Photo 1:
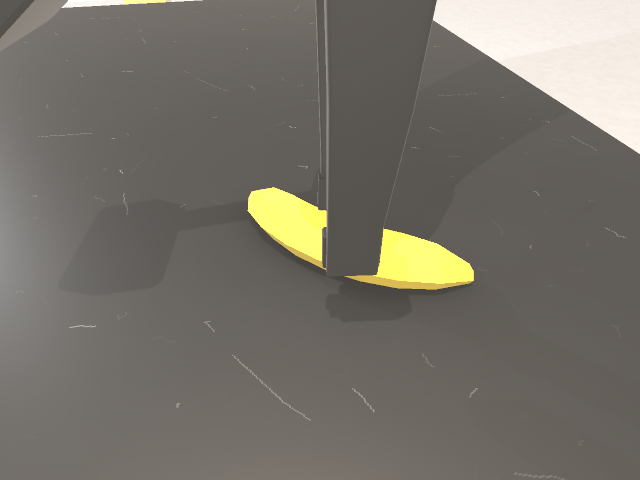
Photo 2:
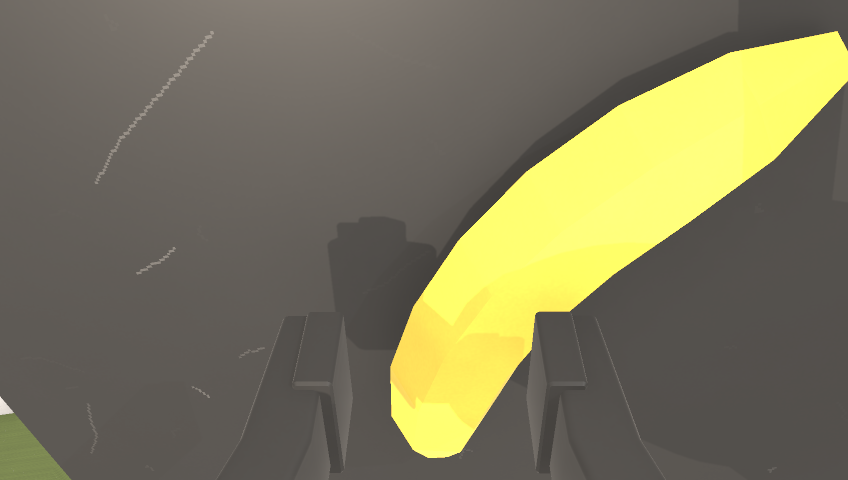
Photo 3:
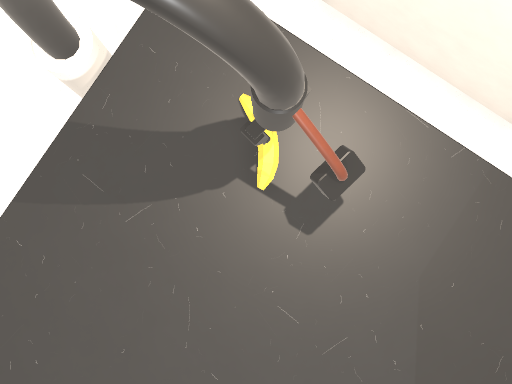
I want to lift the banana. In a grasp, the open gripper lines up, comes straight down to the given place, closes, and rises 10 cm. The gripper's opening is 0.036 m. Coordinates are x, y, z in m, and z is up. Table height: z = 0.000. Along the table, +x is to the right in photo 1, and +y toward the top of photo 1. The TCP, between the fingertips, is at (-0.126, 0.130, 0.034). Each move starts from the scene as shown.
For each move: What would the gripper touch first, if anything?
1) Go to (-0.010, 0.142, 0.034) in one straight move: Nothing
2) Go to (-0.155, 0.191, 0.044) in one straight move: Nothing
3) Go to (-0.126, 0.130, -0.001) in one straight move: The banana
